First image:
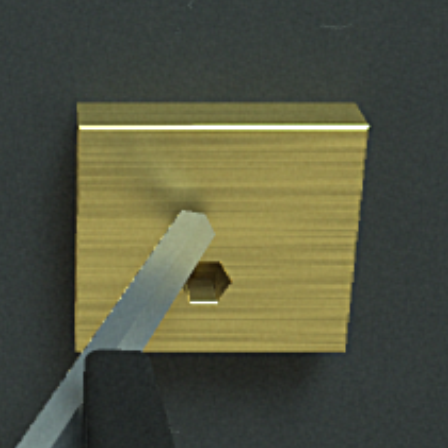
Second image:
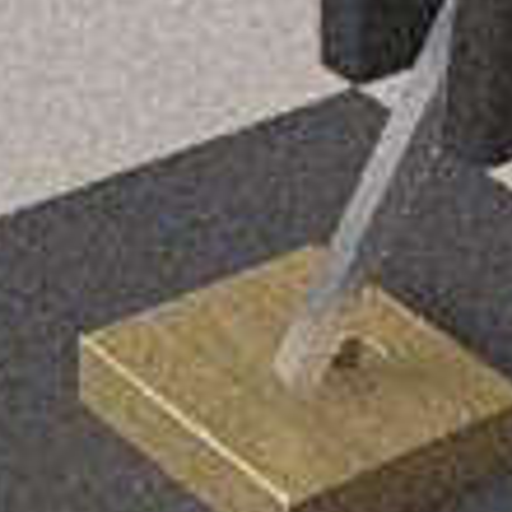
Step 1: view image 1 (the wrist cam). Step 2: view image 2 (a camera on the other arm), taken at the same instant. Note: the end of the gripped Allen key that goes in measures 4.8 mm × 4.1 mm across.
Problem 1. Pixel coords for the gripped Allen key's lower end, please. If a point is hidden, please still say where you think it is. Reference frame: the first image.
[193, 229]
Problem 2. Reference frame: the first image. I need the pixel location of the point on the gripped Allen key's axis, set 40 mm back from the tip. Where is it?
[50, 445]
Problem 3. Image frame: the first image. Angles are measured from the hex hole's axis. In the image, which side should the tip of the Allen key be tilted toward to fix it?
Left
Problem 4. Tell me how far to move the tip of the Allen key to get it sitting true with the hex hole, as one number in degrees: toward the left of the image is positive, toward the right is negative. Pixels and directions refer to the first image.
22°
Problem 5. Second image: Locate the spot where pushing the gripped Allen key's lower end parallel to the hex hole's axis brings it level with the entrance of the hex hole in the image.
[298, 390]
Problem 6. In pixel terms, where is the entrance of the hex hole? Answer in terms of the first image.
[205, 282]
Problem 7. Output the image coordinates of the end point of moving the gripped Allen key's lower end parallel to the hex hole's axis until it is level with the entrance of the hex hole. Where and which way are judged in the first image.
[191, 220]
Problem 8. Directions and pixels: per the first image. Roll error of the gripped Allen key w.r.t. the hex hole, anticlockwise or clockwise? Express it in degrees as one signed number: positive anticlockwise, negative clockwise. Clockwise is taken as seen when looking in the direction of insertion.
-1
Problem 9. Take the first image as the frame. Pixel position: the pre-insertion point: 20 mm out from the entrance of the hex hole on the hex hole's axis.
[229, 383]
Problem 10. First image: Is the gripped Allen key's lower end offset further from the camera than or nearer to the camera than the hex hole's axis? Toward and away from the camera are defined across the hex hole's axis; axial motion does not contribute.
nearer
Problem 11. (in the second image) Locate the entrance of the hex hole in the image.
[351, 351]
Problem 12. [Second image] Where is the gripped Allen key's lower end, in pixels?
[299, 370]
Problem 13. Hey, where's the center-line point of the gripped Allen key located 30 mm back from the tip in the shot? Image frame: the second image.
[413, 136]
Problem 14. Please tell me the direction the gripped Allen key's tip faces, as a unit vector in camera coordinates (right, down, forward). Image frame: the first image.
[0.39, -0.40, 0.83]
